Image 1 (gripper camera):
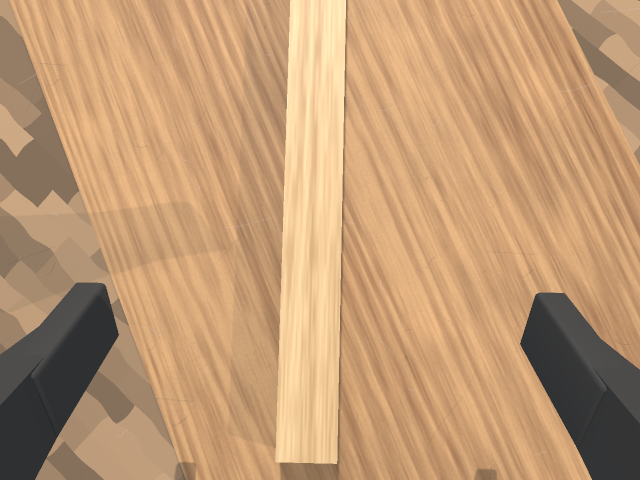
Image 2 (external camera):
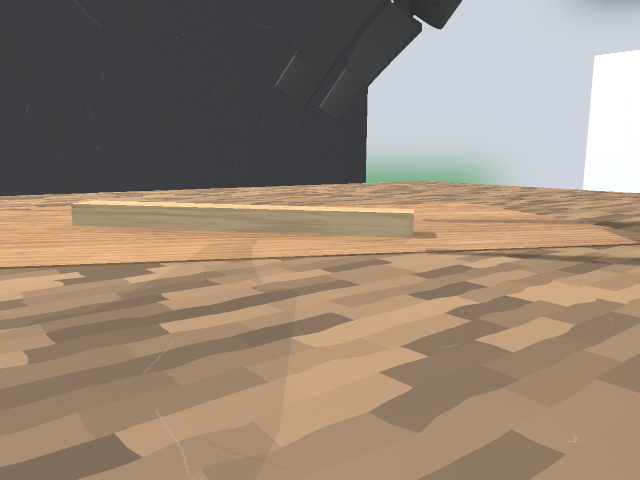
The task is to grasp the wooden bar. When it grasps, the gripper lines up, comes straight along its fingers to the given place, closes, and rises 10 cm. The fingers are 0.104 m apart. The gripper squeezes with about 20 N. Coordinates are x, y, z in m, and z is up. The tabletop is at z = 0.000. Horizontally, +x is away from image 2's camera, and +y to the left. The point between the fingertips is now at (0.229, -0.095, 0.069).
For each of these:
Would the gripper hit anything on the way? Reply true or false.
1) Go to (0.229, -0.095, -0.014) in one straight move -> true
